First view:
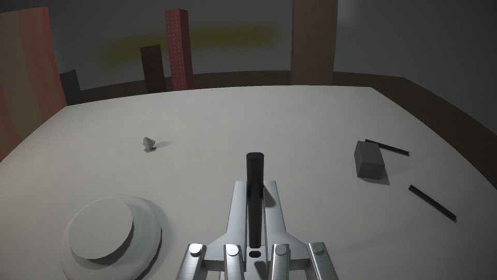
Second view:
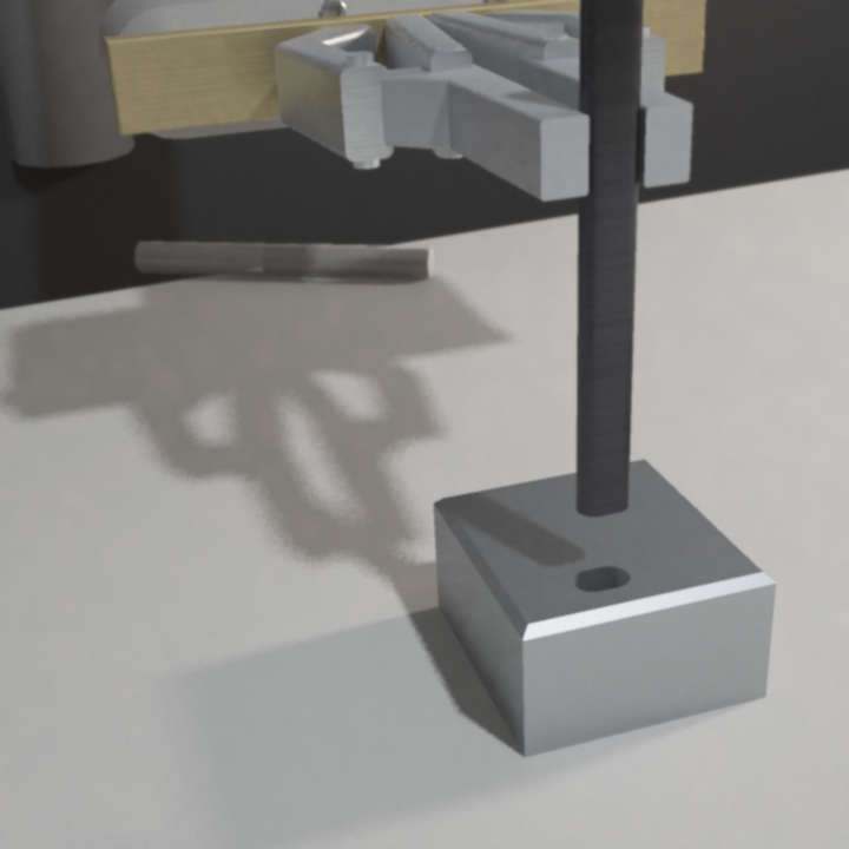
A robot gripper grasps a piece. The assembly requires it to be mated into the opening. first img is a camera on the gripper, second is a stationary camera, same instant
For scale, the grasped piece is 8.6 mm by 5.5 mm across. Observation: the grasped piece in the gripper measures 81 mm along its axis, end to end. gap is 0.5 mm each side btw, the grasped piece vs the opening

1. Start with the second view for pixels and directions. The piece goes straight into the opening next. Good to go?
Yes. It's lined up and straight, so push it straight in.
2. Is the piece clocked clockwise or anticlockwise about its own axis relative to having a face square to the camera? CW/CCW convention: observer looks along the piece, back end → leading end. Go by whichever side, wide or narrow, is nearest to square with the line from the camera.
Anticlockwise
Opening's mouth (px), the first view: (255, 254)
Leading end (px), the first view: (255, 245)
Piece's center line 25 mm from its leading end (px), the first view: (255, 225)
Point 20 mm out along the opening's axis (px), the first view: (255, 240)
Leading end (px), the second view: (602, 506)
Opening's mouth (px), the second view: (601, 578)
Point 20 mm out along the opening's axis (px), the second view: (603, 470)
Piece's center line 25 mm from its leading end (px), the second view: (605, 360)
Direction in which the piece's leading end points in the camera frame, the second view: [0.05, 0.90, 0.44]
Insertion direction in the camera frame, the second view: [0.05, 0.90, 0.43]
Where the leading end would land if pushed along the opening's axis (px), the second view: (601, 578)
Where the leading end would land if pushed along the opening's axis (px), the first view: (255, 254)
